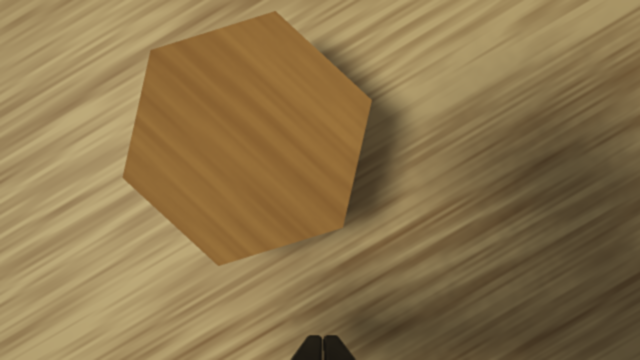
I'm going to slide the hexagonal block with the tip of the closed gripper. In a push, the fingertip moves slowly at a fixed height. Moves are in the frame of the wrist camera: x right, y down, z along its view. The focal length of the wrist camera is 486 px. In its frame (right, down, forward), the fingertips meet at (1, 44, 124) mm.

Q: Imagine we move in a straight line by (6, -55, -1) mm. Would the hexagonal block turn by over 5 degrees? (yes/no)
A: yes

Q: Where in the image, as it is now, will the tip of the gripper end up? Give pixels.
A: (345, 138)
